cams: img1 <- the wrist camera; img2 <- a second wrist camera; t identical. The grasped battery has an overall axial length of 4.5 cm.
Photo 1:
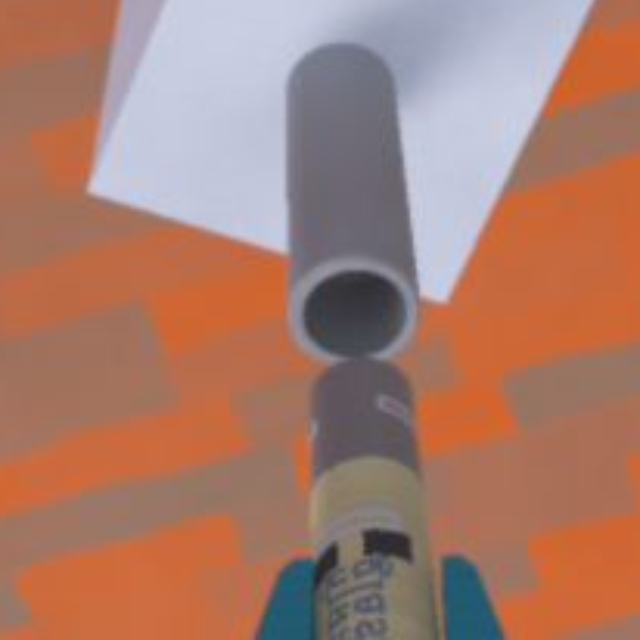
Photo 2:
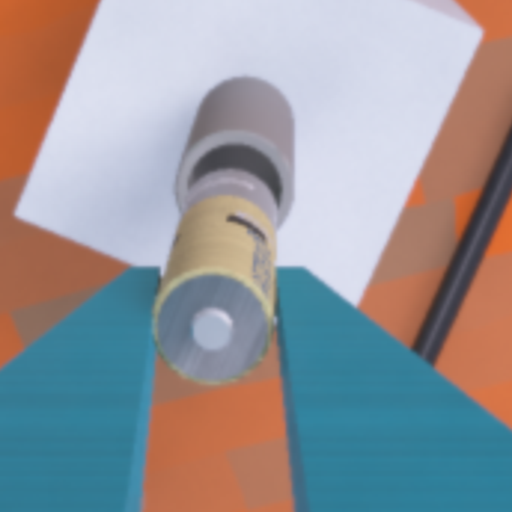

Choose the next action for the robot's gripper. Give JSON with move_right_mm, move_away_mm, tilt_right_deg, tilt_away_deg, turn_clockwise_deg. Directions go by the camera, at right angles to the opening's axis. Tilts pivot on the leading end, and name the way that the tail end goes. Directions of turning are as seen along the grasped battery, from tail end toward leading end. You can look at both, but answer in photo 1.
{"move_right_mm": -0.1, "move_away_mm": 0.1, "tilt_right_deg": 0, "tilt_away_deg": 0, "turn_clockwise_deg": 0}
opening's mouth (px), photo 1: [354, 314]
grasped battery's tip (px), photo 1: [361, 398]
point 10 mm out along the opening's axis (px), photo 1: [358, 377]
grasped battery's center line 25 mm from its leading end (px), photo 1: [374, 596]
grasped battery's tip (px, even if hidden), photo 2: [229, 215]
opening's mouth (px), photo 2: [234, 189]
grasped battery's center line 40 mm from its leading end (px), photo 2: [214, 314]
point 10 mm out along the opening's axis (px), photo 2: [231, 208]
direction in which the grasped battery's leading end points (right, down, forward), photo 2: [0.04, -0.22, 0.97]
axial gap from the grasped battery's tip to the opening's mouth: 13 mm
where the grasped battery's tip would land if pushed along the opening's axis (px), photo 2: [233, 190]
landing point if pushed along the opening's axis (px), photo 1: [355, 313]
